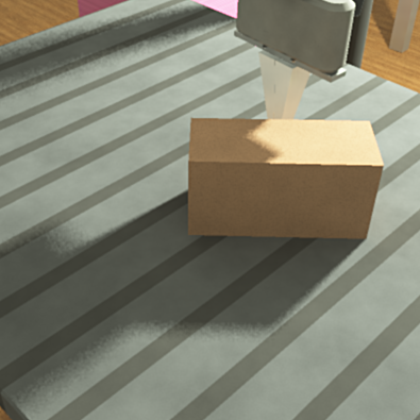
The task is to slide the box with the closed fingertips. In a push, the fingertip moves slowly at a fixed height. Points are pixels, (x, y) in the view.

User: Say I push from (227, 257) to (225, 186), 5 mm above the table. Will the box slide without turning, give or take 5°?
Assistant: No.
